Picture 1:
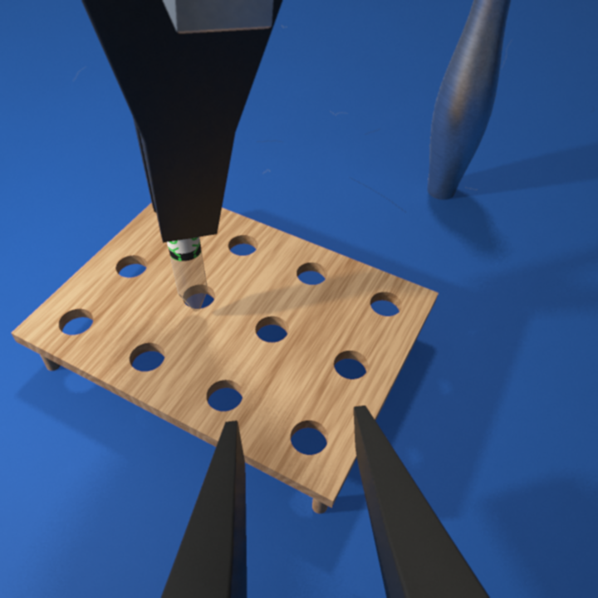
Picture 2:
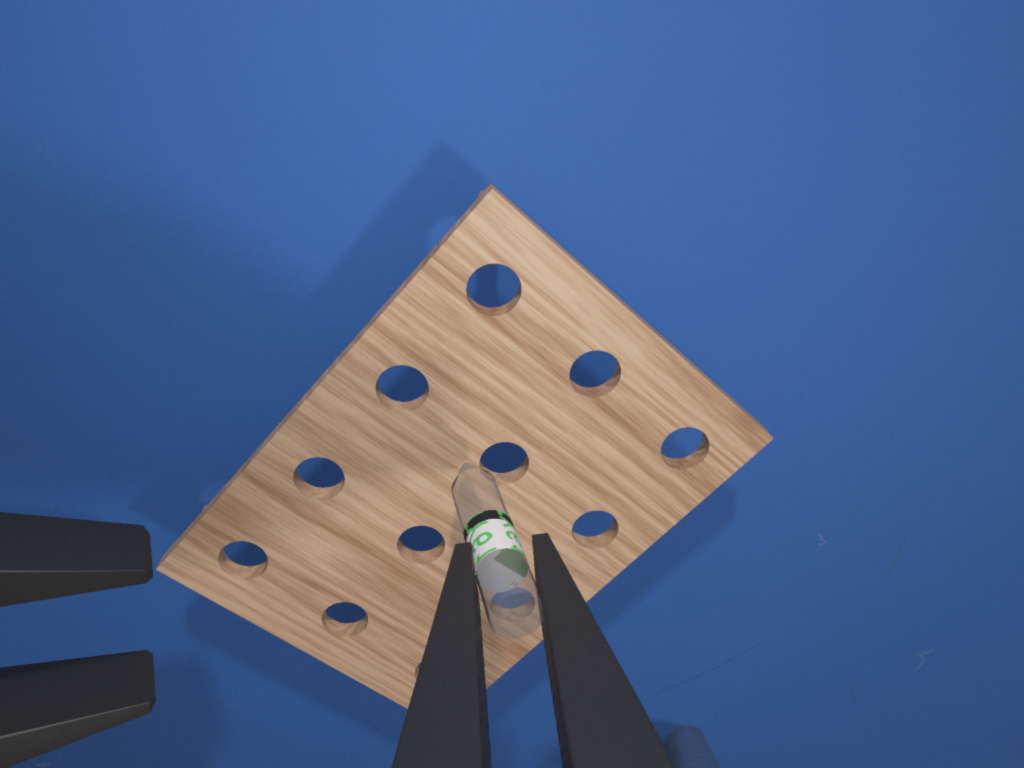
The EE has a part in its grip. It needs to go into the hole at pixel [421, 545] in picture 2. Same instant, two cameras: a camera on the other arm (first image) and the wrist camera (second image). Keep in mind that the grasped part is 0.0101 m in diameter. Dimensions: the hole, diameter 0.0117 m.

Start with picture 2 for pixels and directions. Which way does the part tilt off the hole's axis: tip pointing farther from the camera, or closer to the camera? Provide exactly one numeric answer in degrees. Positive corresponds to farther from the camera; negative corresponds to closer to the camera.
1
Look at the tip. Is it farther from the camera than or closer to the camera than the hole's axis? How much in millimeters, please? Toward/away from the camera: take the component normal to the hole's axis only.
closer, 25 mm
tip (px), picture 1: (196, 309)
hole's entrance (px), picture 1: (271, 329)
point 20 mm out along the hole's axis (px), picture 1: (271, 291)
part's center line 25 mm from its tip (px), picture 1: (185, 252)
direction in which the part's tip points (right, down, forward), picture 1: [0.02, 0.74, 0.67]
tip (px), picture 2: (466, 467)
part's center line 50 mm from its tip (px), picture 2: (516, 614)
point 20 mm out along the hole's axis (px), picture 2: (419, 601)
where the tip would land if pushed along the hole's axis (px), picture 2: (466, 458)
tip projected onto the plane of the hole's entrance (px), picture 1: (197, 315)
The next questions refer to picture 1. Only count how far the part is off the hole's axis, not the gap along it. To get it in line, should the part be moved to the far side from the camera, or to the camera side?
To the camera side, 9 mm.
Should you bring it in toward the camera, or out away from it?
In toward the camera
